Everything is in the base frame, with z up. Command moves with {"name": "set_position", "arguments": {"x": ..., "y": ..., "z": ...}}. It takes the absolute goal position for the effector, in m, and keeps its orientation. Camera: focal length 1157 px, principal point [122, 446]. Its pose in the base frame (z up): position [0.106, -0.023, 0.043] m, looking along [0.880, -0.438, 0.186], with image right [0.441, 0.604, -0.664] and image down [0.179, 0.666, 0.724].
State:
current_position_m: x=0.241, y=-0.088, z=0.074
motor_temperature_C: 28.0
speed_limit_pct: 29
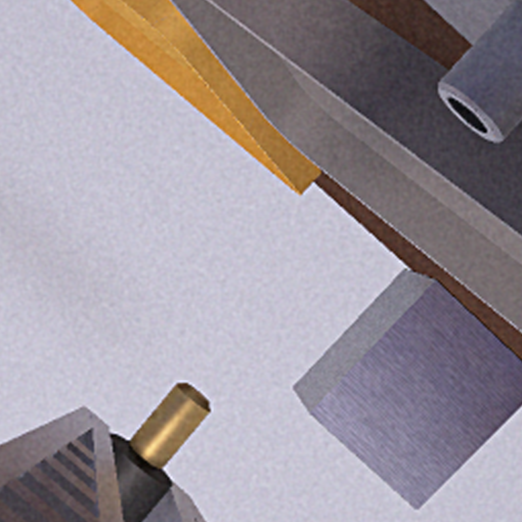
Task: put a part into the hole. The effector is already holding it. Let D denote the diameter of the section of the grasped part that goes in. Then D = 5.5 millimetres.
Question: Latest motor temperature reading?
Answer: 28.0 C
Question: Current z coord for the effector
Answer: 0.074
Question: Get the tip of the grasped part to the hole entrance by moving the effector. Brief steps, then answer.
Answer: Now at x=0.241, y=-0.088, z=0.074
Move by x=-0.002, y=0.002, z=-0.045
x: 0.241 - 0.002 = 0.239
y: -0.088 + 0.002 = -0.086
z: 0.074 - 0.045 = 0.029
Answer: {"name": "set_position", "arguments": {"x": 0.239, "y": -0.086, "z": 0.029}}
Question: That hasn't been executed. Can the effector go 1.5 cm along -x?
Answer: {"name": "set_position", "arguments": {"x": 0.226, "y": -0.088, "z": 0.074}}
